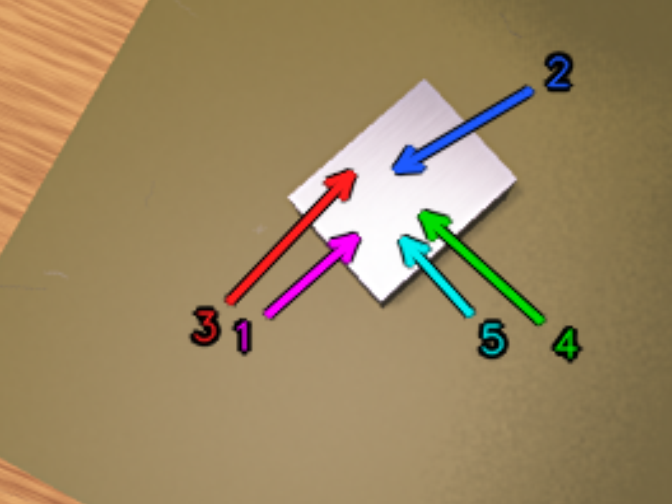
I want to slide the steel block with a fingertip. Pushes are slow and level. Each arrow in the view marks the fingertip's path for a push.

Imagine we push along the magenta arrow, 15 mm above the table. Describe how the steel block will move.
It slides along with almost no turn.
